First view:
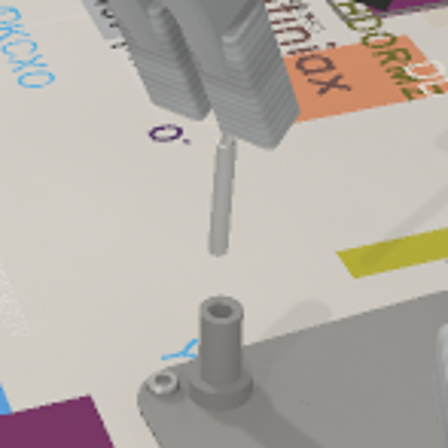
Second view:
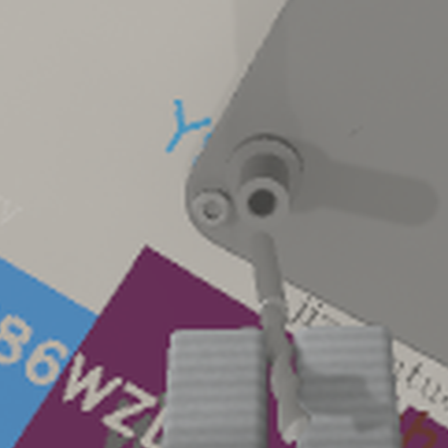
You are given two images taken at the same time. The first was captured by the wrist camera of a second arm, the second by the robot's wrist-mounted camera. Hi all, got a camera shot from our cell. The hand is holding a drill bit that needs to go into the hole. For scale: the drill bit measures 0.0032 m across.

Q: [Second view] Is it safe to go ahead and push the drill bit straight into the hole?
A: No. Swing the drill bit's back end 5° to the left, pivoting on its leading end. Move the drill bit 0.0013 m nearer to the camera. Then slide it straight in.

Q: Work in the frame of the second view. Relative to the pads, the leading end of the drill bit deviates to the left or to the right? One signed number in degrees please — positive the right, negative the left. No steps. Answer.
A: -5
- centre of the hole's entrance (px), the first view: (221, 309)
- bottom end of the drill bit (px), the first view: (217, 251)
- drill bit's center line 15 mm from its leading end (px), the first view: (223, 181)
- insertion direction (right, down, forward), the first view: [-0.01, 0.84, 0.55]
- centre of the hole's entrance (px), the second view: (262, 203)
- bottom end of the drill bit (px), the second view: (261, 242)
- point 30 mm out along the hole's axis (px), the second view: (257, 275)
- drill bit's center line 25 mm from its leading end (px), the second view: (275, 317)
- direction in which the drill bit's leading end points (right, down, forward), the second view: [-0.10, -0.28, 0.95]
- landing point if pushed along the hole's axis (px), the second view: (263, 212)
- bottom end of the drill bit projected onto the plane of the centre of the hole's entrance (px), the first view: (216, 313)

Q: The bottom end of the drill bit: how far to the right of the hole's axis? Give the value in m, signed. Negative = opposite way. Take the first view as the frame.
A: -0.0007

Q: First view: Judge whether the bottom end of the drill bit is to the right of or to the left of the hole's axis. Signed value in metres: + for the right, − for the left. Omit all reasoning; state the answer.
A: -0.0007
